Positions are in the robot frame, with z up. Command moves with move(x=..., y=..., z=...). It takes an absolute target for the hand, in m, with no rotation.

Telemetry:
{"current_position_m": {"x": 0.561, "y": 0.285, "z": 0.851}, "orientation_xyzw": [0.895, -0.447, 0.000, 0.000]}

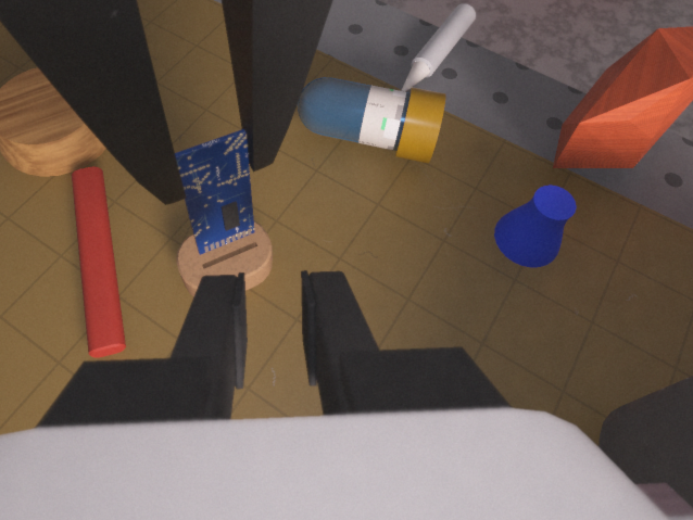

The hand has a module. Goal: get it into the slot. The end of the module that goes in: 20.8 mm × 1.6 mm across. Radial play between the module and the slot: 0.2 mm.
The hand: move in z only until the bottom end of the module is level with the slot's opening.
move(x=0.561, y=0.285, z=0.843)

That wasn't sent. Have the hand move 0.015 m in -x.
move(x=0.546, y=0.285, z=0.851)
